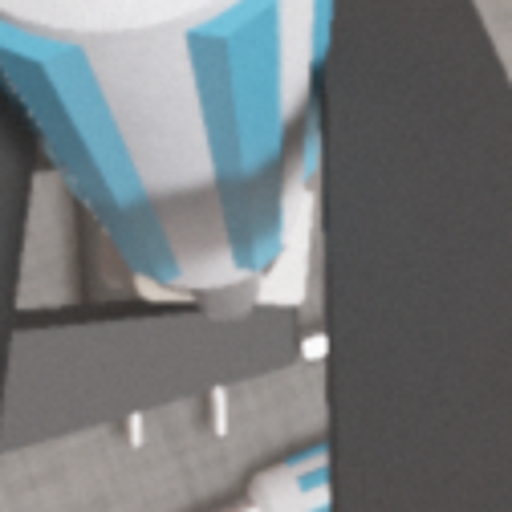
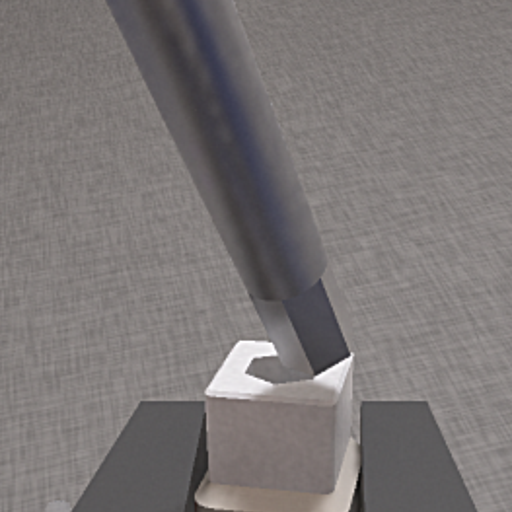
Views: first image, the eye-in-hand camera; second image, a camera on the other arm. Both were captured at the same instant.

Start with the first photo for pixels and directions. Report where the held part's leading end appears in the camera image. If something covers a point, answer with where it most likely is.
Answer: [227, 290]
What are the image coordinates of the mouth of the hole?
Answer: [254, 245]
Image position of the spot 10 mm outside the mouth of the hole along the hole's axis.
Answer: [298, 257]
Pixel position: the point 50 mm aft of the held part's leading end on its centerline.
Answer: [208, 219]
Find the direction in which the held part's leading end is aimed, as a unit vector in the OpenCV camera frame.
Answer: [0.02, 0.20, 0.98]
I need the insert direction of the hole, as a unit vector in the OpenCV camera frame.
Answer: [-0.44, -0.06, 0.90]
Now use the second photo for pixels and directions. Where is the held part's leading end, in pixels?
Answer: [319, 348]
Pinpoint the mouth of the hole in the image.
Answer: [282, 368]
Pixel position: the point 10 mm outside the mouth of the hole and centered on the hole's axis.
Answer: [282, 265]
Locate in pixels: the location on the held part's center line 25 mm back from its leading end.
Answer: [216, 107]
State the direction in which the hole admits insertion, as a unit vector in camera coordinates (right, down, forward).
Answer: [-0.02, 0.86, 0.50]
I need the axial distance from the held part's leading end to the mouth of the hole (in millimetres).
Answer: 4.3 mm
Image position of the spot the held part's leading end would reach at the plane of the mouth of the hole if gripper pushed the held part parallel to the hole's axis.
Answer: [318, 392]
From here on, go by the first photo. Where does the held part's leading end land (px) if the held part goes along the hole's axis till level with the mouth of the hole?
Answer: [209, 284]
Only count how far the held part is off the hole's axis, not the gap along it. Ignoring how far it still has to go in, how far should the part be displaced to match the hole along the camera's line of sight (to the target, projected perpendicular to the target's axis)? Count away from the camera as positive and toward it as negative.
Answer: +3.7 mm
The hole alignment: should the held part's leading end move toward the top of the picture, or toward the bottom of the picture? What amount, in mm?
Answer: up, 5.2 mm
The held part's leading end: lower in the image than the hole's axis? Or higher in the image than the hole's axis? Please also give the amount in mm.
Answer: lower, 5.2 mm
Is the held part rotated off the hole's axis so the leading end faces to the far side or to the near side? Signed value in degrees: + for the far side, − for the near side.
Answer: 30
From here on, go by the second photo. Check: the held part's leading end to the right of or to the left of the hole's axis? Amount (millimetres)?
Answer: right, 3.3 mm
